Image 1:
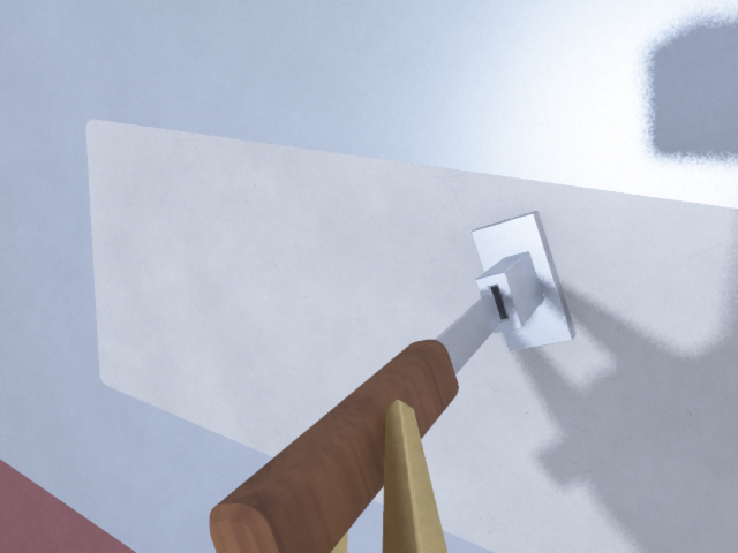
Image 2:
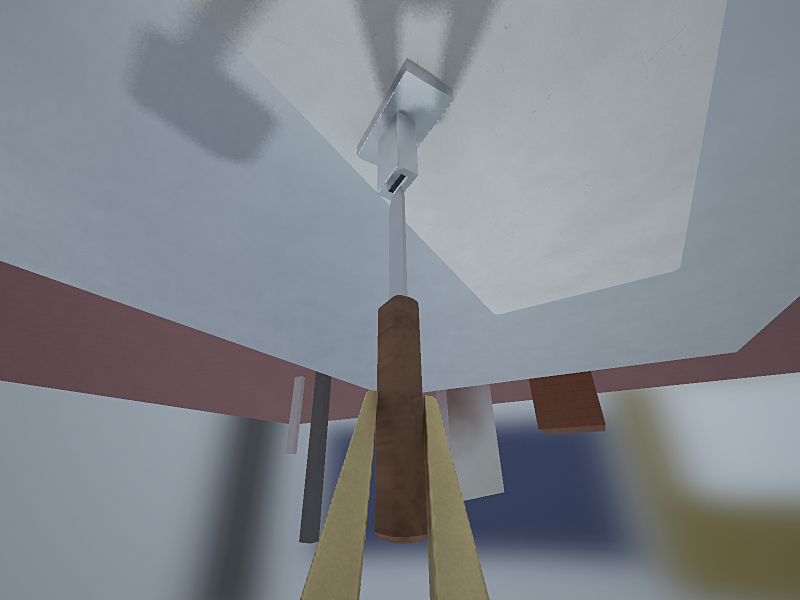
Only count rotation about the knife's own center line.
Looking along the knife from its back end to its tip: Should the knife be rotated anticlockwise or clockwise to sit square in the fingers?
anticlockwise

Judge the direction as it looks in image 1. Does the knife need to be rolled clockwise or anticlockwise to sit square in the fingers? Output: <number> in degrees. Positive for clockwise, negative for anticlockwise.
-26

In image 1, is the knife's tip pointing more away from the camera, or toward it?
away
